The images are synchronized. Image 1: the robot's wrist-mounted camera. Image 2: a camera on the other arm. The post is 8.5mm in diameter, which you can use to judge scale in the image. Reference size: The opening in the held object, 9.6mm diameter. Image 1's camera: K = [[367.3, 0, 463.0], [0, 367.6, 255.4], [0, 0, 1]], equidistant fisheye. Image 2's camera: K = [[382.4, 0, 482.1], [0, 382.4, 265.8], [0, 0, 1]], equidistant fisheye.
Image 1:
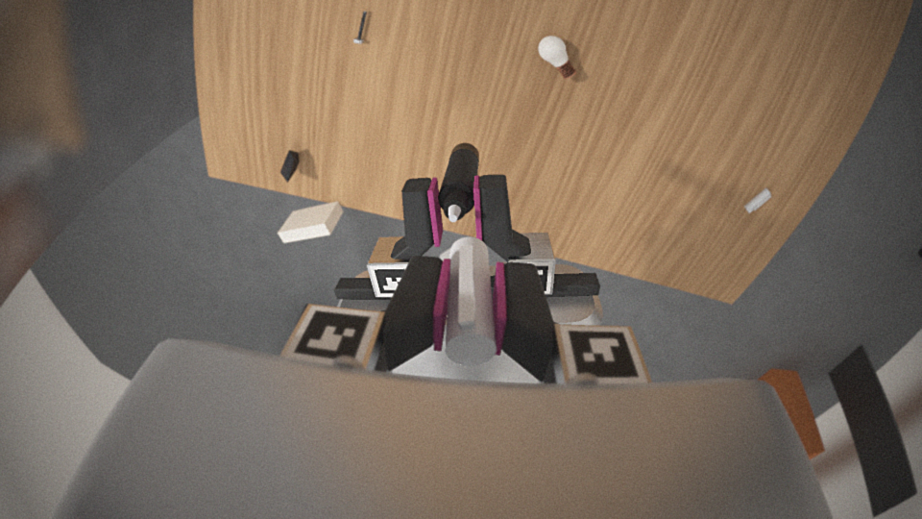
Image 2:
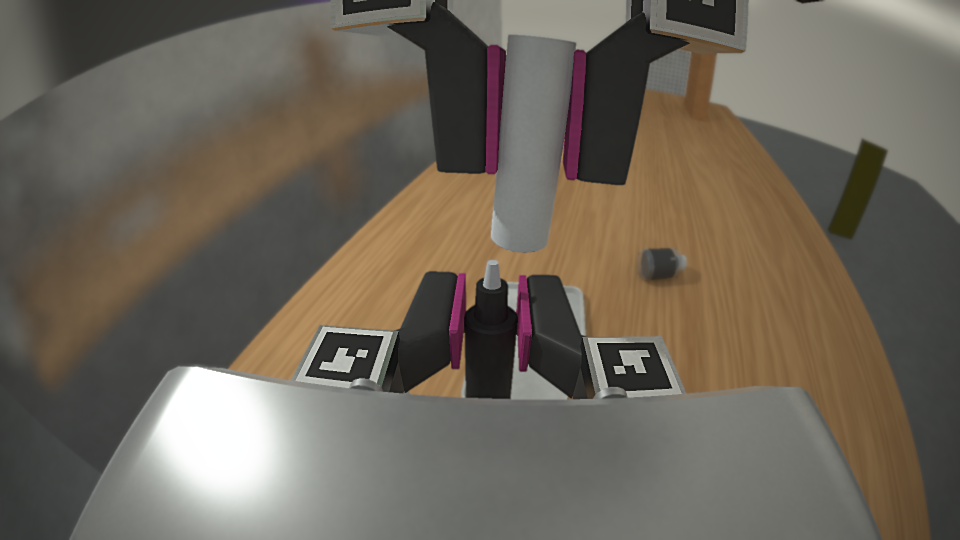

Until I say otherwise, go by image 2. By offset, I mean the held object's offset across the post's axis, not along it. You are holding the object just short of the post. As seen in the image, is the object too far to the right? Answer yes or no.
Yes
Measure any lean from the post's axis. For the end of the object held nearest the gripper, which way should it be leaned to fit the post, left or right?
left
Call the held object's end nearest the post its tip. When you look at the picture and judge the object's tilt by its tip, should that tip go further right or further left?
The tip should go further right.
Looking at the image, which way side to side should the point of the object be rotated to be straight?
Right
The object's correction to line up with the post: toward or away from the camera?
Away
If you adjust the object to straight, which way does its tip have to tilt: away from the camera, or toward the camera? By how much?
Toward the camera, 3 degrees
